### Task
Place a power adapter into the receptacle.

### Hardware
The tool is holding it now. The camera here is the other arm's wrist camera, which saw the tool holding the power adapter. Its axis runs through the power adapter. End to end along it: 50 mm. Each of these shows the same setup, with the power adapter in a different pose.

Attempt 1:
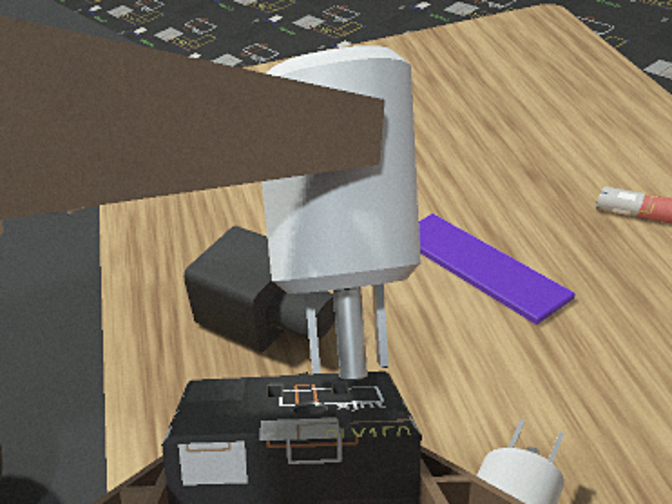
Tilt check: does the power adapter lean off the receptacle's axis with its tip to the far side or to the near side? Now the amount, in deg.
7.5° to the near side

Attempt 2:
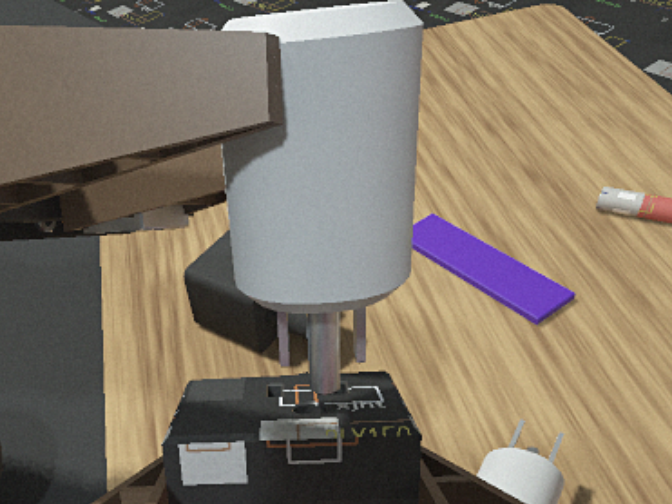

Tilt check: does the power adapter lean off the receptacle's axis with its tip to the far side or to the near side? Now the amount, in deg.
11.0° to the far side

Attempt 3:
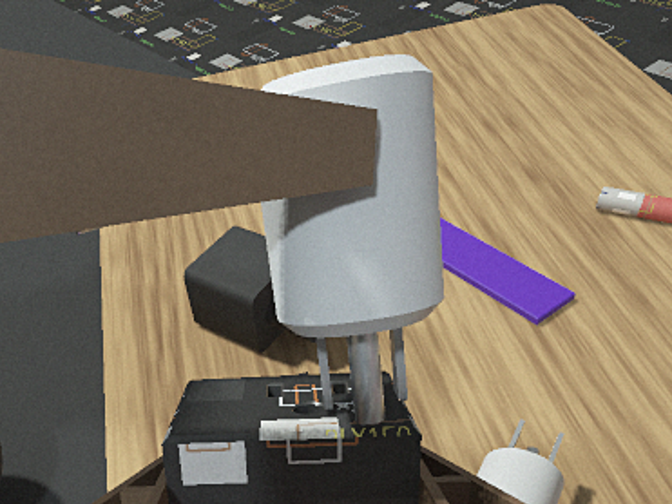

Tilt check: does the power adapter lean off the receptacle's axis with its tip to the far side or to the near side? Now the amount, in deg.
1.4° to the near side

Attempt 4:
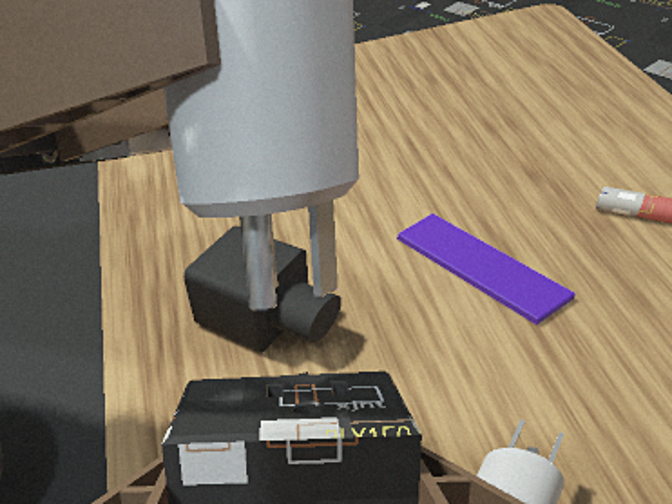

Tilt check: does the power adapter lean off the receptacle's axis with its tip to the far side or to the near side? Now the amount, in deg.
2.5° to the far side

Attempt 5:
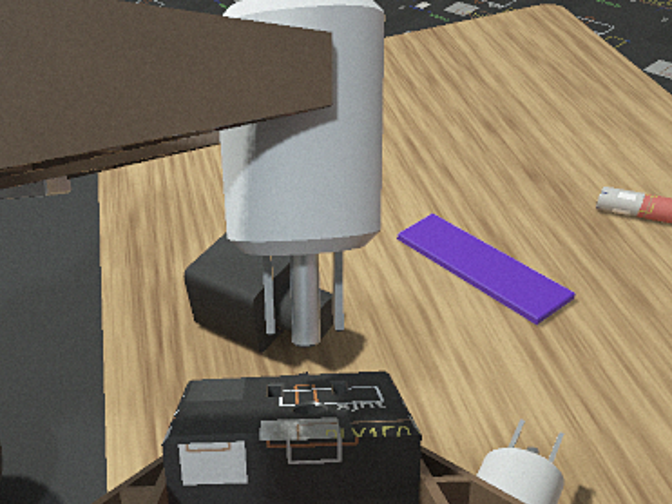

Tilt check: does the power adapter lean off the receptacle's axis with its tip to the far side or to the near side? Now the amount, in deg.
0.1° to the near side

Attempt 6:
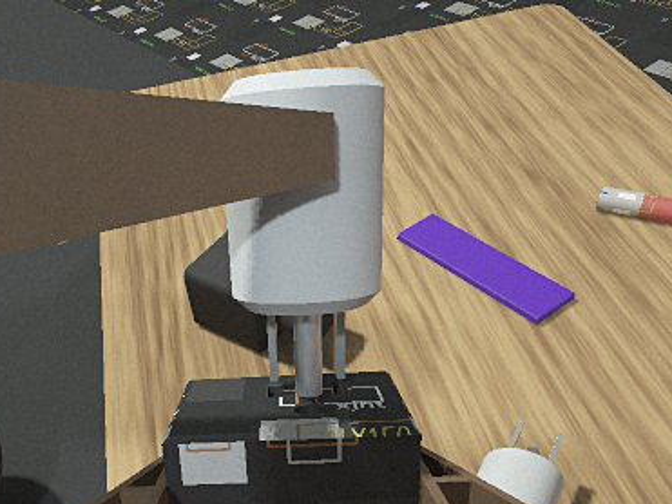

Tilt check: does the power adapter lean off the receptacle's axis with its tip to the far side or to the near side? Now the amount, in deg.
0.0°

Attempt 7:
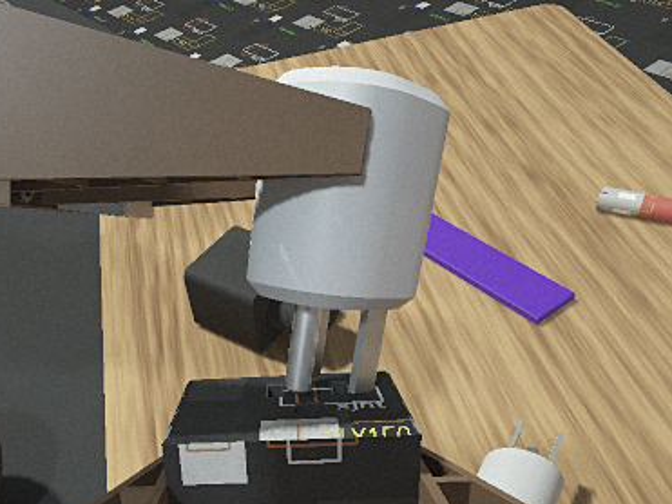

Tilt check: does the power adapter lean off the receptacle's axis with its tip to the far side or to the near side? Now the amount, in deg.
5.0° to the near side

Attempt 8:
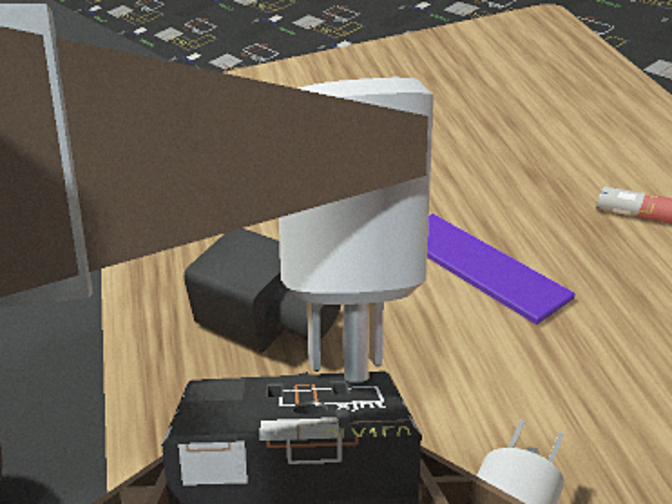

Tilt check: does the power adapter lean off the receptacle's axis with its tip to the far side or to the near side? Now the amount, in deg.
0.8° to the near side
